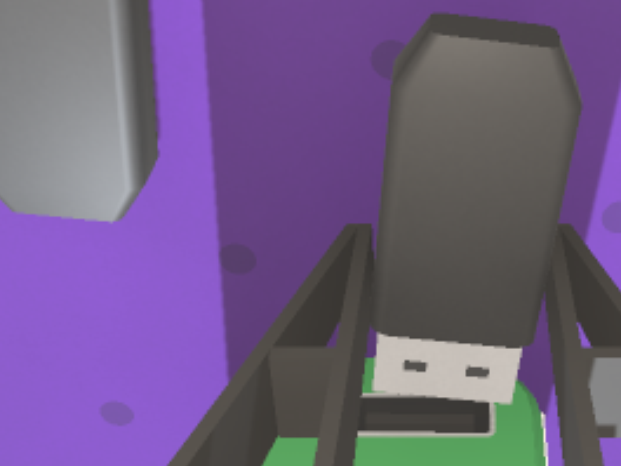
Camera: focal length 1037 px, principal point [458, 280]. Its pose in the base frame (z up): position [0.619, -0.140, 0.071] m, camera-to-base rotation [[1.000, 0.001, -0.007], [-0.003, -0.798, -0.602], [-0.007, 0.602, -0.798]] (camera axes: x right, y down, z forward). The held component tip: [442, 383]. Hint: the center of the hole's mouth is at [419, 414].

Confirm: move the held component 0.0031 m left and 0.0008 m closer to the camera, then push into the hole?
Not yet. Tilt the held component's back end 7° left and 3° closer to the camera, pivoting on its tip. Then make that move, and guide it straight in.
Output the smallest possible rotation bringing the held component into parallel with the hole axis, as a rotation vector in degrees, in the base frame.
[3, 0, 7]
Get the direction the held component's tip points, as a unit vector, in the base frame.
[-0.13, -0.99, 0.06]
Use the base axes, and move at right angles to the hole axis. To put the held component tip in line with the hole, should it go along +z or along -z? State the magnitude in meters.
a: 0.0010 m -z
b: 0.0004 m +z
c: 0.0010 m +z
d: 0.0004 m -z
c
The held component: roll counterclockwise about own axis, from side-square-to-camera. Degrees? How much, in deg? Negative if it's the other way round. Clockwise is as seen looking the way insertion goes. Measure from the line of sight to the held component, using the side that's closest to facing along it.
+5
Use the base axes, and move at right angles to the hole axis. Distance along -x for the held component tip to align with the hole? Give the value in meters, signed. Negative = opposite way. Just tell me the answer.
+0.0030
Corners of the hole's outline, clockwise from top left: [352, 396], [489, 396], [490, 432], [347, 432]
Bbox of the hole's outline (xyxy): [347, 396, 490, 432]
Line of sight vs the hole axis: 46°
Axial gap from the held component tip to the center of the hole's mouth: 0.0047 m
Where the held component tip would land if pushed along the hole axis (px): [442, 409]
